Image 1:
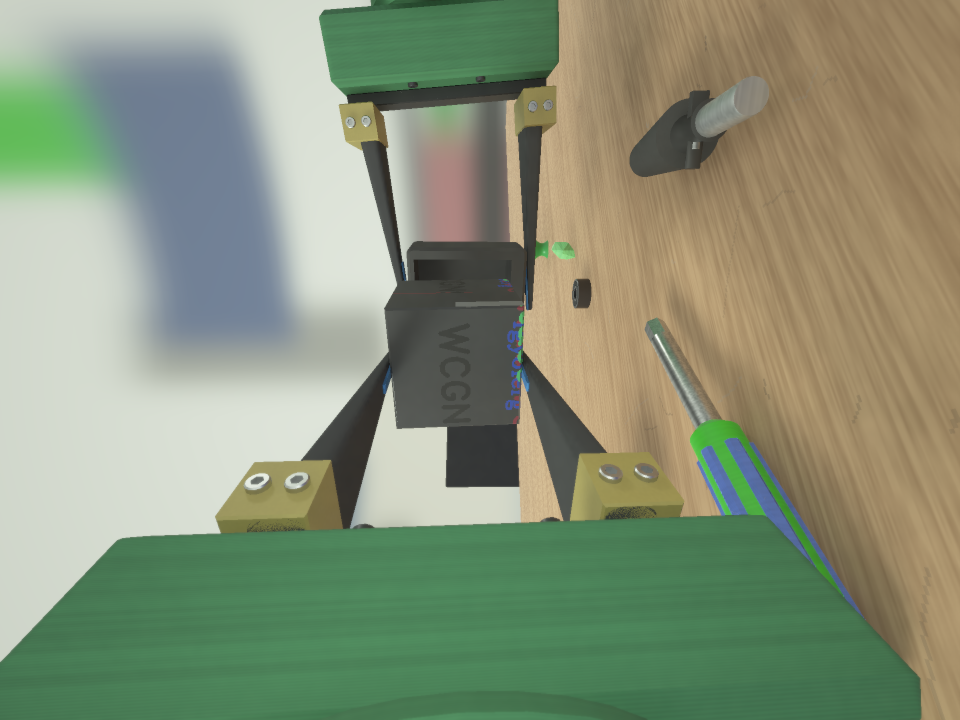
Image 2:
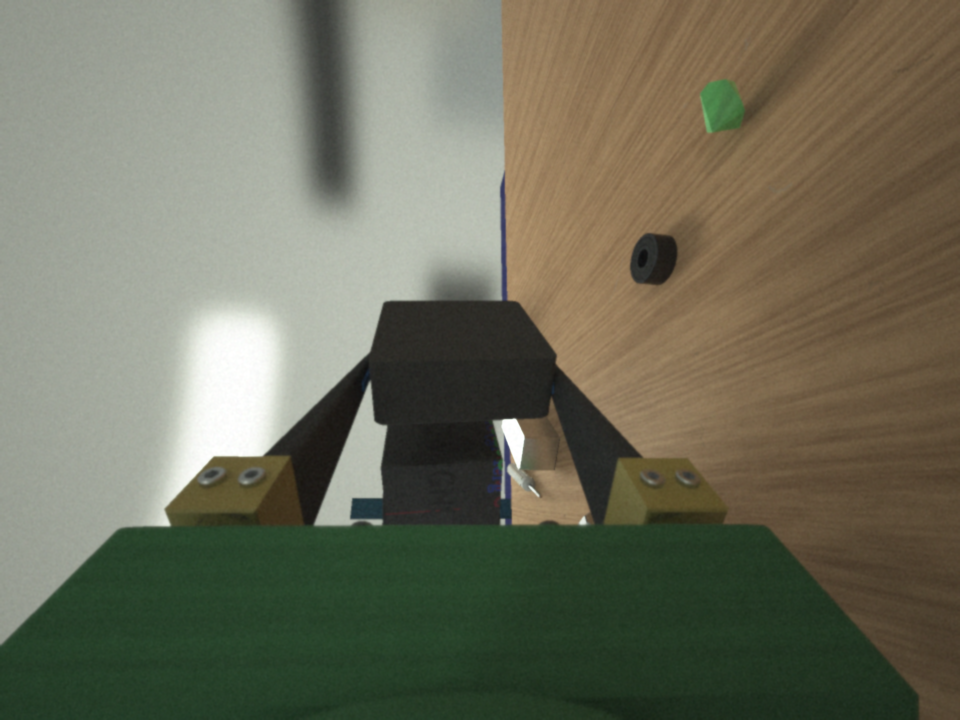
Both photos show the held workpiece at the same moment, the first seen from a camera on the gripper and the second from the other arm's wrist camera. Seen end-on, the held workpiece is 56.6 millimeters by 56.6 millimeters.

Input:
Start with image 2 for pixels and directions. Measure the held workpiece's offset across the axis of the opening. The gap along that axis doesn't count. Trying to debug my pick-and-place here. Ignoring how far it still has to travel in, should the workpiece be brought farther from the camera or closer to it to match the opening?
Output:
Closer

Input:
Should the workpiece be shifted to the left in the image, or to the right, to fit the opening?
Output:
It should be shifted to the right.

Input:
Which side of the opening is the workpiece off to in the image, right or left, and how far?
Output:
Left, 5.3 mm

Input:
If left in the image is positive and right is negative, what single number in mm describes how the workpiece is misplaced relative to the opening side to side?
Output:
+5.3 mm
